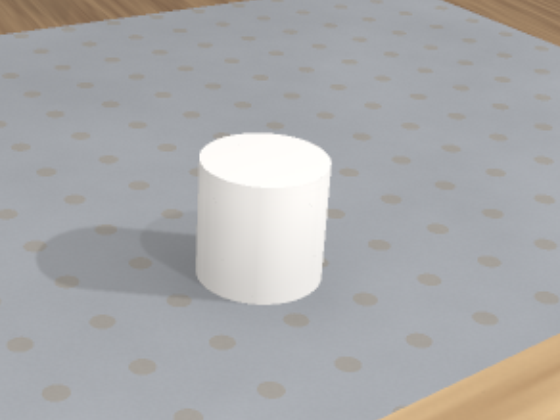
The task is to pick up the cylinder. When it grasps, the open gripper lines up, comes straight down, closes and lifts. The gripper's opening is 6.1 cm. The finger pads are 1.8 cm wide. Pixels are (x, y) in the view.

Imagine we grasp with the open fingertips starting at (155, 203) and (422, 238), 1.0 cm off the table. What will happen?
It's held firmly, and lifts cleanly.
